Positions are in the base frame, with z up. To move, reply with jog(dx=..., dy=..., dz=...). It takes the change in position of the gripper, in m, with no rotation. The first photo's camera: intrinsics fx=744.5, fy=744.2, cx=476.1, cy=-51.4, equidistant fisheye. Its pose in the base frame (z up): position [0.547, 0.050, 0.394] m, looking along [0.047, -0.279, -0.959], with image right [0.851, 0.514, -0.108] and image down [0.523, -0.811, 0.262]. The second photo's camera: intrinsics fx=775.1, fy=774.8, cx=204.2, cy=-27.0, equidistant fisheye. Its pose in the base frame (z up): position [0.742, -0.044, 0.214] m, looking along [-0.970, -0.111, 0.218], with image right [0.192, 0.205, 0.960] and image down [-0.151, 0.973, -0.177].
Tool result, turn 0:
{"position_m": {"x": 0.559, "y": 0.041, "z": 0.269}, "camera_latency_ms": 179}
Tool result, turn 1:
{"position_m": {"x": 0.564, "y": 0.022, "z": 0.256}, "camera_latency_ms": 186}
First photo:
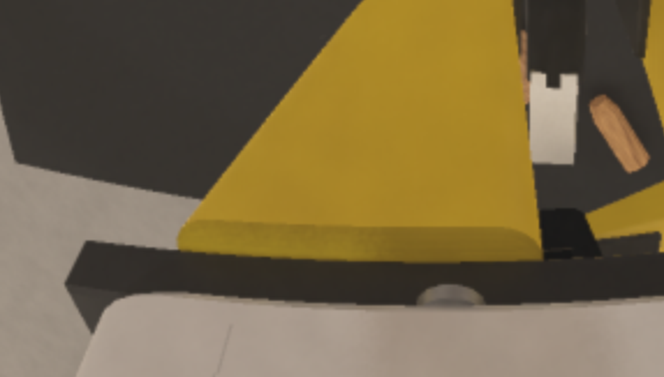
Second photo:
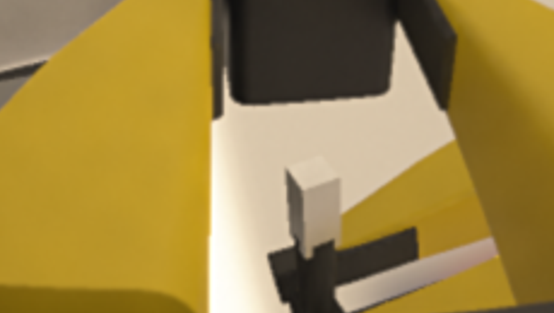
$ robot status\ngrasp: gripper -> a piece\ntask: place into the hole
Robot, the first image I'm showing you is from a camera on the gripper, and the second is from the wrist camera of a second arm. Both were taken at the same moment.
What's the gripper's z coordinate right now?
0.256 m

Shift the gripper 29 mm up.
jog(dx=0.000, dy=0.000, dz=0.029)

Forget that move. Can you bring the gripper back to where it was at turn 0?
jog(dx=-0.005, dy=0.019, dz=0.013)

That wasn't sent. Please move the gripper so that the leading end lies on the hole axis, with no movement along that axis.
jog(dx=0.001, dy=0.001, dz=0.003)
